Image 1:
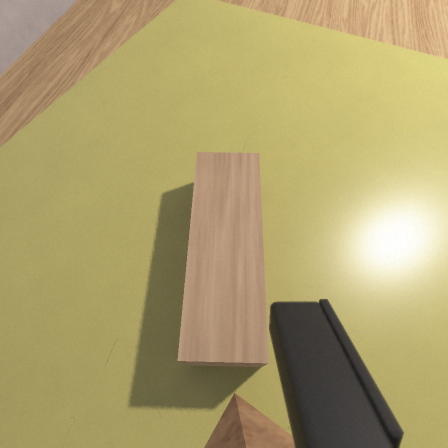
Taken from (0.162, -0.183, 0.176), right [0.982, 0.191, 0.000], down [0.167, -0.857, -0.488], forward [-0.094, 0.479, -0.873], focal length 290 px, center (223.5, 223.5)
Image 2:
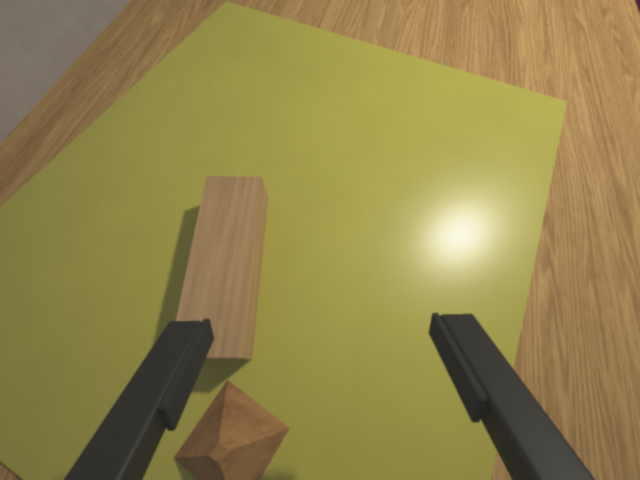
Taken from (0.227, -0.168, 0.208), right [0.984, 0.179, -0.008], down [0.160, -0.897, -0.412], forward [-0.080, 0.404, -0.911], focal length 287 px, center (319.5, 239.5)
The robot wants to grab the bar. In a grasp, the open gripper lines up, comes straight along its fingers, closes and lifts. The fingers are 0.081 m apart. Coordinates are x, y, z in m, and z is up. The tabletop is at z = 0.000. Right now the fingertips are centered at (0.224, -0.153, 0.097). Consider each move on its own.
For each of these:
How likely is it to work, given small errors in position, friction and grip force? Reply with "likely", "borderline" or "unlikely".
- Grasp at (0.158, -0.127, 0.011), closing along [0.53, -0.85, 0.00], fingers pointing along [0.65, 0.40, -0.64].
unlikely
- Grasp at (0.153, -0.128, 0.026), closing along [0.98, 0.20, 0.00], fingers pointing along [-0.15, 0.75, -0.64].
likely
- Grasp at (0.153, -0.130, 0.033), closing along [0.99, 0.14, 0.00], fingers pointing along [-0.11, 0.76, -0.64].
unlikely
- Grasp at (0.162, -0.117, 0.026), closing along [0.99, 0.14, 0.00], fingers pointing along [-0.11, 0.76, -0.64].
likely
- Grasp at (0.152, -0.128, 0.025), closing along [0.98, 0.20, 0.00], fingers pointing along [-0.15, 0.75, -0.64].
likely
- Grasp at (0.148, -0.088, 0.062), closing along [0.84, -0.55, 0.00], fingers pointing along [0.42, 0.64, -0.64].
unlikely
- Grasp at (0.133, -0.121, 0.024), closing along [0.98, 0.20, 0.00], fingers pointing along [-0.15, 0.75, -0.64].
likely
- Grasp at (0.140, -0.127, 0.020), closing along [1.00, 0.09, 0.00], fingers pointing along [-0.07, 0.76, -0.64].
likely
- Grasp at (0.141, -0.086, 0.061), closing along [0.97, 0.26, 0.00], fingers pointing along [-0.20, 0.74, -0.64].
unlikely
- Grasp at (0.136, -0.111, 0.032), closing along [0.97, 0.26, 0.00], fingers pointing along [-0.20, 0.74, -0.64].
borderline
